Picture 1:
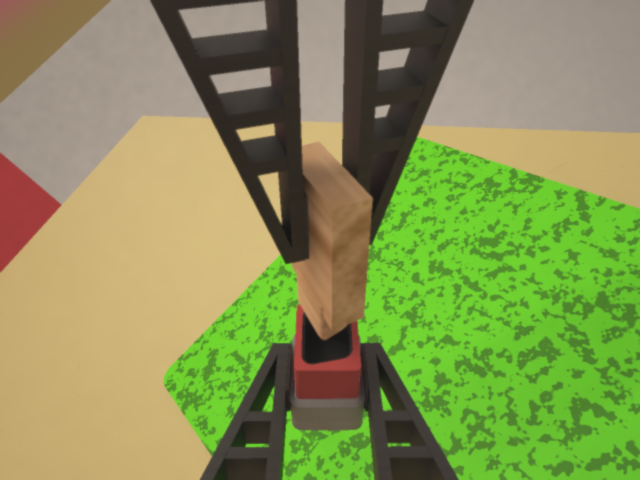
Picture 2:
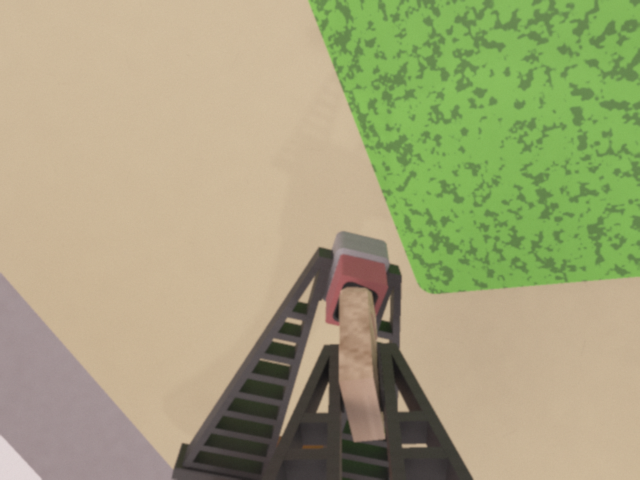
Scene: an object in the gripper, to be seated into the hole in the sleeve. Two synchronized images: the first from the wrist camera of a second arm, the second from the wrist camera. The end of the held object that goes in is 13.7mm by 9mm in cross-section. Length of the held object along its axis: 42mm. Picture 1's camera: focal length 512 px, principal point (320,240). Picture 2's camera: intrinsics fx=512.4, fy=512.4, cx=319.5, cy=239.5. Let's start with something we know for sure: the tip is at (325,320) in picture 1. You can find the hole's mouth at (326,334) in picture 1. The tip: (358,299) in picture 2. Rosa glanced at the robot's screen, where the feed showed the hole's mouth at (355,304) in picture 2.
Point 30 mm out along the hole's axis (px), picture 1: (326,237)
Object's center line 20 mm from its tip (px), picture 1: (325,259)
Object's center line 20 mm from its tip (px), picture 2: (360,345)
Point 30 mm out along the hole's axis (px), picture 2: (358,378)
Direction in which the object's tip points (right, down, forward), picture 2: [0.04, -0.53, 0.85]
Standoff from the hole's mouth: 1.3 mm
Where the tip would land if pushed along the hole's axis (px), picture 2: (358,296)
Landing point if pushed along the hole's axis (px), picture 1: (325,324)
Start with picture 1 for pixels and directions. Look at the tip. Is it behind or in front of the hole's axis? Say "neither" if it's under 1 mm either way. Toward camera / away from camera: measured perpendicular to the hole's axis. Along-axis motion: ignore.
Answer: Behind
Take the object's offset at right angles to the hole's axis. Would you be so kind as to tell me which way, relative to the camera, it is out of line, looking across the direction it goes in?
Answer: Away from the camera
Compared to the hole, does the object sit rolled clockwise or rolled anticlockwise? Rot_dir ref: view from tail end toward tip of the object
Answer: Anticlockwise
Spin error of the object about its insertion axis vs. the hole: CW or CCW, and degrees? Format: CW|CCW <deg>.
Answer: CCW 25
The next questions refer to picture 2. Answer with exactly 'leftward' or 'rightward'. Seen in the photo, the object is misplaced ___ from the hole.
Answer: rightward
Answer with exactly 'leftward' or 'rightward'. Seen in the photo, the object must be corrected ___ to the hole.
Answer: leftward
